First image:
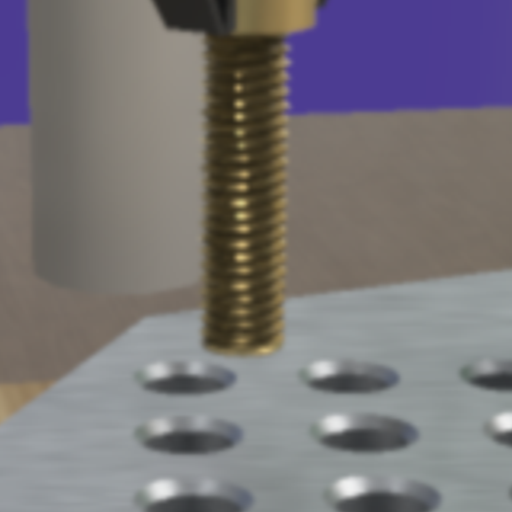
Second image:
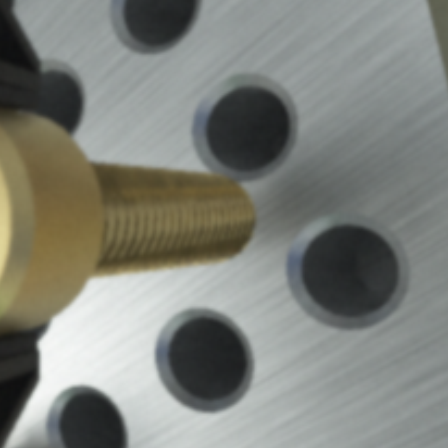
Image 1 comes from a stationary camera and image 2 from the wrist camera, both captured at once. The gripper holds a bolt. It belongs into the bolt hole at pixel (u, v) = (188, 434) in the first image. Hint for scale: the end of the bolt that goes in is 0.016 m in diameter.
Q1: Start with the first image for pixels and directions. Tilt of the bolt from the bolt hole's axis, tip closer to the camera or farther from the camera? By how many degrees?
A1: 0°
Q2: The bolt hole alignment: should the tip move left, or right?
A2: left
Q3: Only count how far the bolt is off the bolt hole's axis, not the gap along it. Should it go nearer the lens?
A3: Yes
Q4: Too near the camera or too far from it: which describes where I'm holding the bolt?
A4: Too far from it.
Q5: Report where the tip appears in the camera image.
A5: (242, 345)
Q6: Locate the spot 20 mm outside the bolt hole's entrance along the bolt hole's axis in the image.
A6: (188, 328)
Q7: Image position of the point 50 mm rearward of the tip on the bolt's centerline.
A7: (244, 76)
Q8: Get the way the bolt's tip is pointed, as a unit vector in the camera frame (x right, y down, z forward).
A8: [-0.02, 0.95, 0.31]
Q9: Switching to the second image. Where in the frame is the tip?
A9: (213, 218)
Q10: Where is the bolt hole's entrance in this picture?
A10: (242, 127)
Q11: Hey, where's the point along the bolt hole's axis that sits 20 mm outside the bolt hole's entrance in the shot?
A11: (199, 116)
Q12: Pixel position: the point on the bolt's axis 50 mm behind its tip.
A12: (56, 220)
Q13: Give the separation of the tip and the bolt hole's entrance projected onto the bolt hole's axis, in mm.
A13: 12 mm
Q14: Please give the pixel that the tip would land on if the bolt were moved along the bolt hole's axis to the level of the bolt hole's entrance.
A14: (239, 218)
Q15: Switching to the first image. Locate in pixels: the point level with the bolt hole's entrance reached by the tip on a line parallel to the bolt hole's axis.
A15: (241, 409)
